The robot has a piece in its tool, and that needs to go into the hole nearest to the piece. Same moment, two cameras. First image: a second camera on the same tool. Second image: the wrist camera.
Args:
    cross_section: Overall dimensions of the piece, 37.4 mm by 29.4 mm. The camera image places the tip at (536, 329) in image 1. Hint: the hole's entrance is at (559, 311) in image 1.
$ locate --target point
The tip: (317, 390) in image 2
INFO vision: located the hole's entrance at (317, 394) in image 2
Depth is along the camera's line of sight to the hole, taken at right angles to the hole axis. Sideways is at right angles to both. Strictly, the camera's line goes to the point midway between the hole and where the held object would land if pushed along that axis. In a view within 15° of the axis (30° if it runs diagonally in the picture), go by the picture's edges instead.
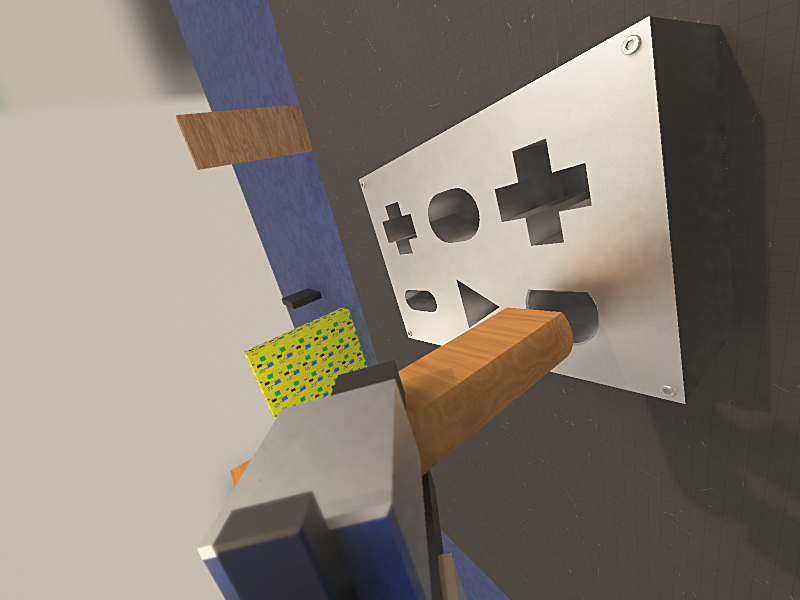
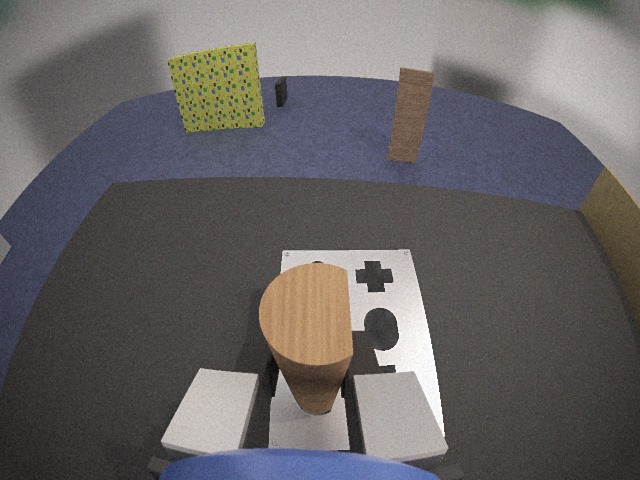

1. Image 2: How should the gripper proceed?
It's lined up and straight, so push it straight in.
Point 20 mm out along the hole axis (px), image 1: (538, 327)
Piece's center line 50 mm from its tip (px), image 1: (466, 377)
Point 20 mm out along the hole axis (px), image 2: (317, 390)
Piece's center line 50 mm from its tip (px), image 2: (317, 375)
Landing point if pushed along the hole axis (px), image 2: (317, 394)
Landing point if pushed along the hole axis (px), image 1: (560, 311)
